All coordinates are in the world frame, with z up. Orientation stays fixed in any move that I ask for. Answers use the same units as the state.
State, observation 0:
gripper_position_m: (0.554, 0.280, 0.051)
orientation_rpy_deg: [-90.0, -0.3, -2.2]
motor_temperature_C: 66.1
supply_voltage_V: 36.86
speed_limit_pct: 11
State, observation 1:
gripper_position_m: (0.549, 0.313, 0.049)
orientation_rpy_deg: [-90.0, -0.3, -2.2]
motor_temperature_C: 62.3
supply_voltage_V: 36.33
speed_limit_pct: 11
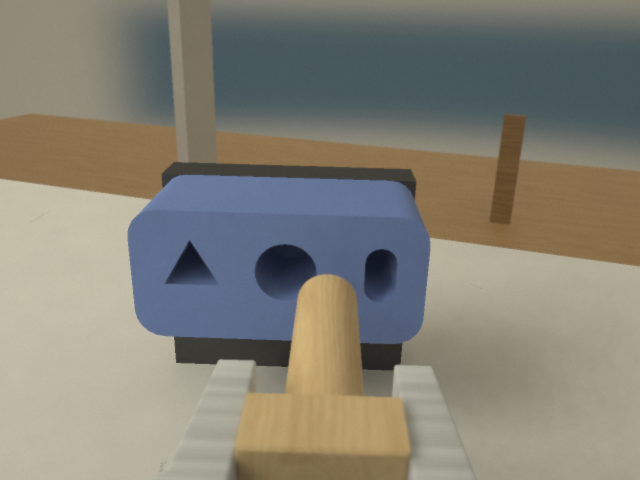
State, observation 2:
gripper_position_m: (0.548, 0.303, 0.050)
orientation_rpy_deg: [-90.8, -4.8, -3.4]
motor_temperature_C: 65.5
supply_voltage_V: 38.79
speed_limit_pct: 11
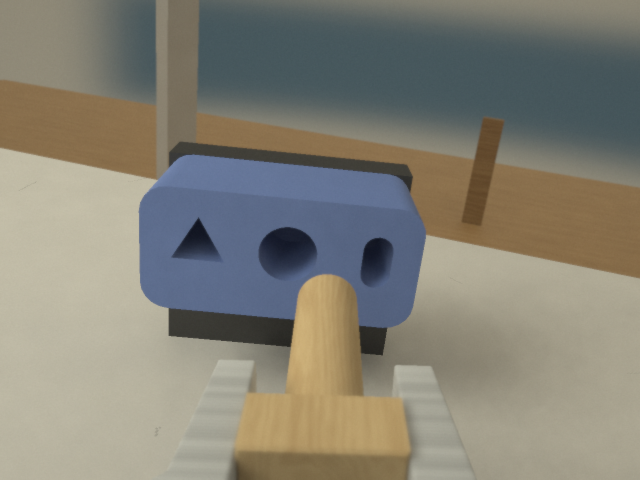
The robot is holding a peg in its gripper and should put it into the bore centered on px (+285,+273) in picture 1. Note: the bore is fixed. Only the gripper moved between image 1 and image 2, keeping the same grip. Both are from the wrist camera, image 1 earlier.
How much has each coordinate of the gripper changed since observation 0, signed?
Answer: (-0.006, 0.023, -0.001)
